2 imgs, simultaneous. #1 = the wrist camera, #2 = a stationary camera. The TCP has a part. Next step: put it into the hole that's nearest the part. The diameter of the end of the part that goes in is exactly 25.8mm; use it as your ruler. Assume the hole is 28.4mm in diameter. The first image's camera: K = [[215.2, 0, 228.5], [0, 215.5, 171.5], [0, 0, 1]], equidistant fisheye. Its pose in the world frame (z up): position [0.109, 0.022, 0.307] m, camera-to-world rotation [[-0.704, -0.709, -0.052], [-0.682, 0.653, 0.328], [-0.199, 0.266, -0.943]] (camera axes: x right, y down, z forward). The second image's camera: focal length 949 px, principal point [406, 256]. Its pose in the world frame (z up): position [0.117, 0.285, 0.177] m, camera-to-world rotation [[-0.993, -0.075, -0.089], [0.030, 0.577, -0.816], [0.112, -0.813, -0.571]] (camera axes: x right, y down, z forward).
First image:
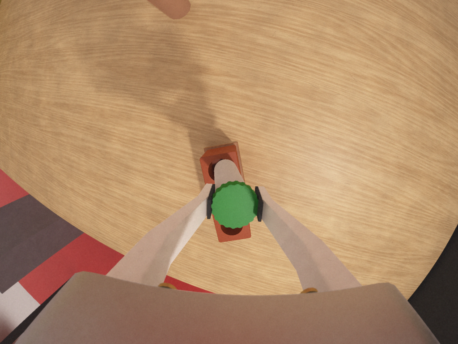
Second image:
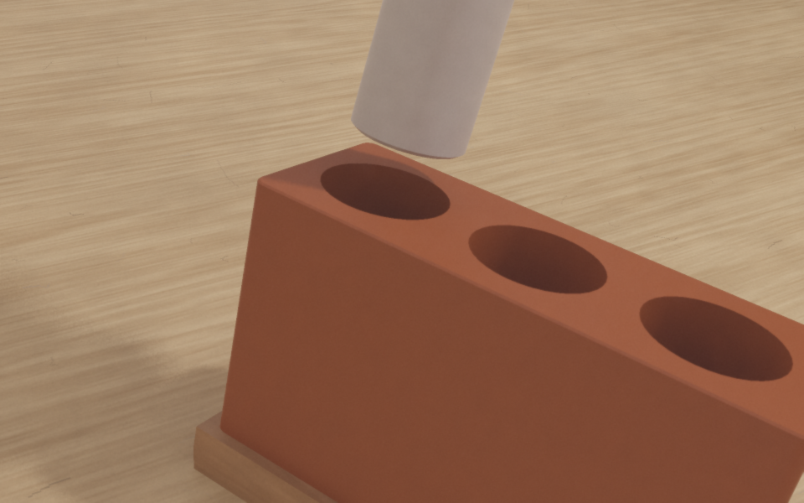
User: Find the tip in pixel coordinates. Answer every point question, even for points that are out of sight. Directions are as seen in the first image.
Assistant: [225, 170]
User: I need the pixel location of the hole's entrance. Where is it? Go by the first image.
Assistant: [220, 170]
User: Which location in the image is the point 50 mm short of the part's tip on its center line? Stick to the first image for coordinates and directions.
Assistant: [229, 183]
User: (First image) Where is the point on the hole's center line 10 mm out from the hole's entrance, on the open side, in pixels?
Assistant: [219, 172]
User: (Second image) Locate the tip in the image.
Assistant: [407, 138]
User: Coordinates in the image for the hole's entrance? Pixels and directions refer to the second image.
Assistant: [385, 190]
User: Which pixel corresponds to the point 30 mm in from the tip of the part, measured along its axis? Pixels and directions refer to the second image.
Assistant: [447, 1]
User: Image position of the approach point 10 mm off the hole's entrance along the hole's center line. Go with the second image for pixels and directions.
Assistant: [395, 146]
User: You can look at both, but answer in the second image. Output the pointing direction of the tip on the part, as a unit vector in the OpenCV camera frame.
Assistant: [-0.28, 0.89, 0.36]
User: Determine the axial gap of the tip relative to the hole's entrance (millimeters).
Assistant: 10.0 mm
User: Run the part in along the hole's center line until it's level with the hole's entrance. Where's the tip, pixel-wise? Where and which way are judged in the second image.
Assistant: [397, 180]
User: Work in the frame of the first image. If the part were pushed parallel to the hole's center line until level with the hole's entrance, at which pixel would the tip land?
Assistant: [225, 168]
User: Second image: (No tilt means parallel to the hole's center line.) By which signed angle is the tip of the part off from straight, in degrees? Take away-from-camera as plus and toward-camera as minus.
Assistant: -4°
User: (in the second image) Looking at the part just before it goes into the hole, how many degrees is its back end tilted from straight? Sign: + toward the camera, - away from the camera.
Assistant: -4°
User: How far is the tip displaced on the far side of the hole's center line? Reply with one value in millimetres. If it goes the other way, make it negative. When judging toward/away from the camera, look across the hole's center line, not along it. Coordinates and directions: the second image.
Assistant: 6.9
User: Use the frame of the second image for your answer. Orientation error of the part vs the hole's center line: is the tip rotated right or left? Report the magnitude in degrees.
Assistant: Left, 4°
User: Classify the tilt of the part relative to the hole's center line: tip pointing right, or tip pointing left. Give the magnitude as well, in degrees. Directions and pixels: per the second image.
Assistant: Left, 4°
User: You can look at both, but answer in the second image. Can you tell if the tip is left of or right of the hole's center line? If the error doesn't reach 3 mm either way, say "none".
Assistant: none
